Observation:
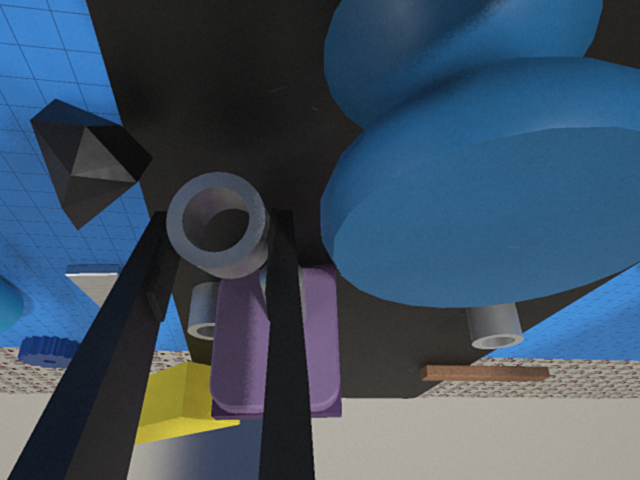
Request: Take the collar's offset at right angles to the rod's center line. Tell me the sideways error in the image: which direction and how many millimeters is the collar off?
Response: Left, 11 mm
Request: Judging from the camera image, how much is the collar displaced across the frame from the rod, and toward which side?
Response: 11 mm toward the left
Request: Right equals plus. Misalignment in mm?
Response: -11 mm
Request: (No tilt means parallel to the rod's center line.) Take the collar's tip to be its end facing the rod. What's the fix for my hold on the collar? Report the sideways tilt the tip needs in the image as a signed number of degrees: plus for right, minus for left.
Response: -6°
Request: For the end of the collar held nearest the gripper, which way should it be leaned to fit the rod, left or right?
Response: right
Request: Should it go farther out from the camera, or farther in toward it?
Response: Farther in toward the camera, 9 mm.
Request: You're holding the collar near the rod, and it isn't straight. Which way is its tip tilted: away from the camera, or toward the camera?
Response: away
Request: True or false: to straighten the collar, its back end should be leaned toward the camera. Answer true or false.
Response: false
